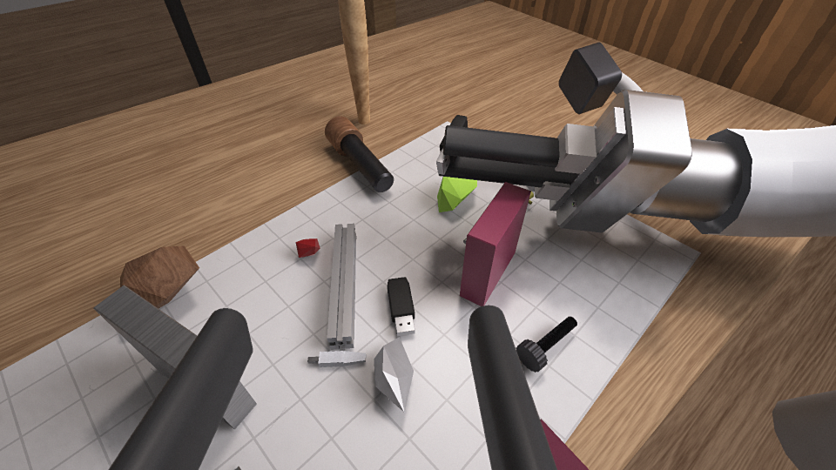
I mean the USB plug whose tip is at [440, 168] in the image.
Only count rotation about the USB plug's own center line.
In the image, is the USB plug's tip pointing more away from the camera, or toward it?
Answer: toward
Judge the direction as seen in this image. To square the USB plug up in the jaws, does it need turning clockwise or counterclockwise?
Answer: clockwise
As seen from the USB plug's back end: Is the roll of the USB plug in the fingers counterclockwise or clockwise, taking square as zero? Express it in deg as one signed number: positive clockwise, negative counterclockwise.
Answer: +15.4
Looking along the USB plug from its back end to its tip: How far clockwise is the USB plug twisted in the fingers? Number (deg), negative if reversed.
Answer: +15.4
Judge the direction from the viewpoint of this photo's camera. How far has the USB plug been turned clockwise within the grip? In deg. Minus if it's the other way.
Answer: -15.4
